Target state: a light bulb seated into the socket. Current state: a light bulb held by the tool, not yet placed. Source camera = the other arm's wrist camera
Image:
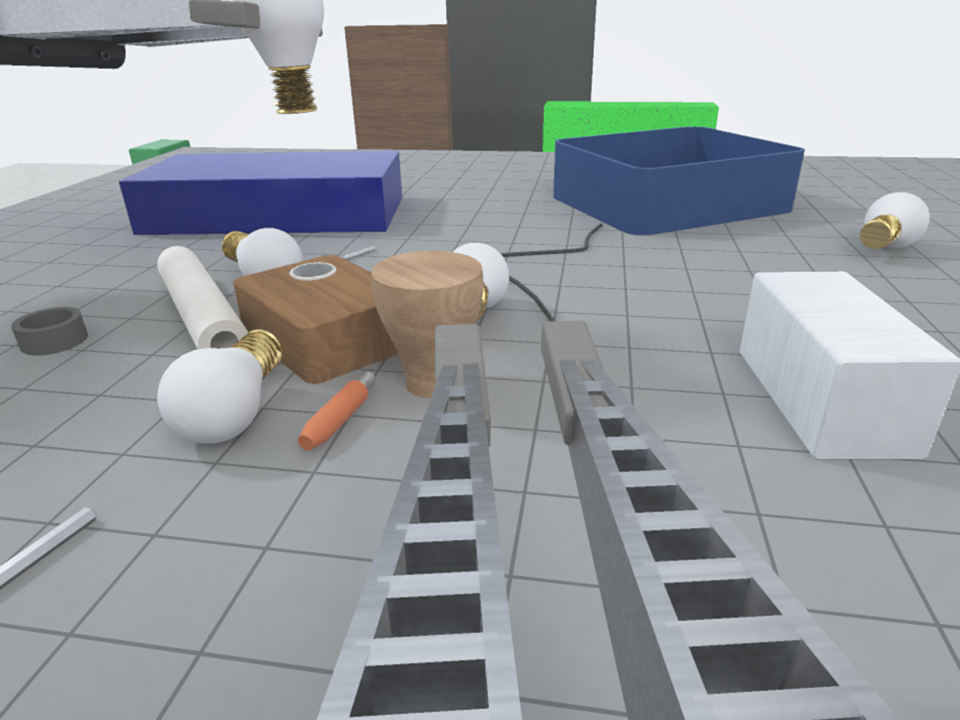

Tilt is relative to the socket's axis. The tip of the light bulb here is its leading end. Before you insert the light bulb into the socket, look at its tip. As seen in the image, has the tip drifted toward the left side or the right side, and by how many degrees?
The right side, 2 degrees
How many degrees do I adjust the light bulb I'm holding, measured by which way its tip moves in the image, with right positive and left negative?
-2°
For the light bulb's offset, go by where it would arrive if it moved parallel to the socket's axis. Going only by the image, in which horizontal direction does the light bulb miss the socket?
Rightward
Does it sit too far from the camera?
No.
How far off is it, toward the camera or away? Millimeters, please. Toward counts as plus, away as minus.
+11 mm
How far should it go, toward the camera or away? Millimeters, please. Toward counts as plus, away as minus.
-11 mm
